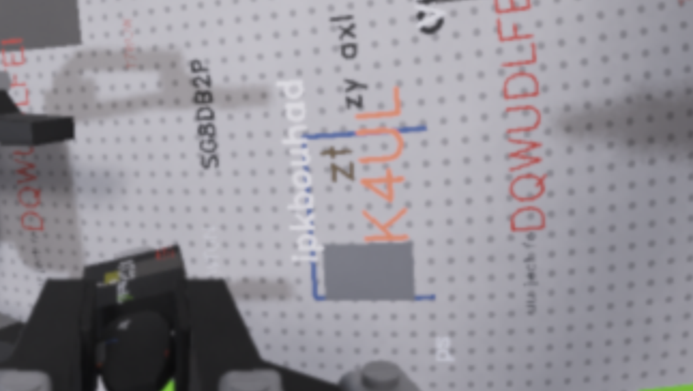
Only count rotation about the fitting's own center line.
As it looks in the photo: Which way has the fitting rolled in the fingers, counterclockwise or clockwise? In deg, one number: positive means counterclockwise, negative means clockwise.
+15

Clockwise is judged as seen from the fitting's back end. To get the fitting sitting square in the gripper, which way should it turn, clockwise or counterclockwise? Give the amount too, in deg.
15 degrees clockwise

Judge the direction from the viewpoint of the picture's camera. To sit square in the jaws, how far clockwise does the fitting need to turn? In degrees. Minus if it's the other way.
+15
